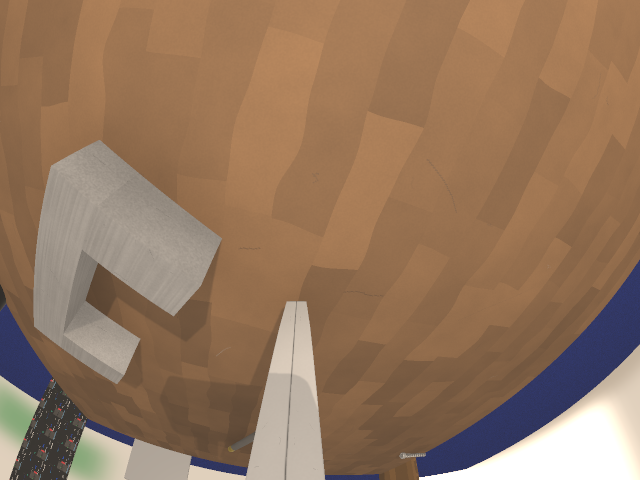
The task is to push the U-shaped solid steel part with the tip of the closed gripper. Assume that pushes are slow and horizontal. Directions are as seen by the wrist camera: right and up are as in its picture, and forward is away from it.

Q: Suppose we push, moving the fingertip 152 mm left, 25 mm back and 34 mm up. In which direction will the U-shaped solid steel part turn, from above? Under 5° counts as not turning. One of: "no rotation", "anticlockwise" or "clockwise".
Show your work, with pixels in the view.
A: The push goes from (297, 310) to (39, 239).
In the view, it goes mostly left.
The center of mass is at (86, 284). Projected to the push's height, it's at (96, 271).
The push's line passes above the center of mass.
Pushing left, above the center of mass, turns it counterclockwise.
Answer: anticlockwise
